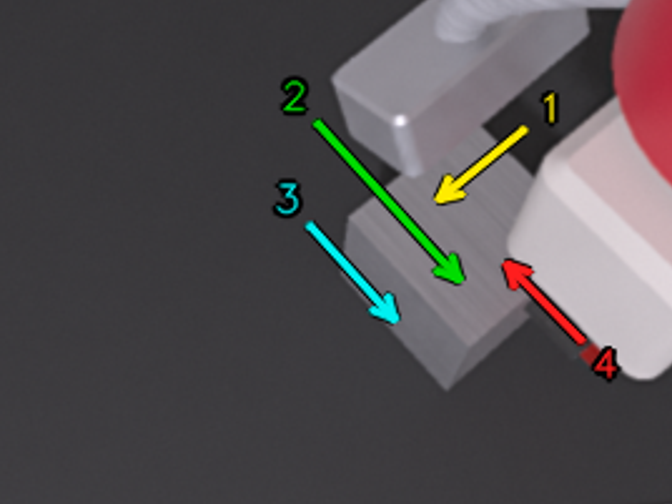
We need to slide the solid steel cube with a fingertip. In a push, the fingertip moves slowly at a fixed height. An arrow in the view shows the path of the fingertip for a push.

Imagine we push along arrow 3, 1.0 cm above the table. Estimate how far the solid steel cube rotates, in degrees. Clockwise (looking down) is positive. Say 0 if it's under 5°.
-41
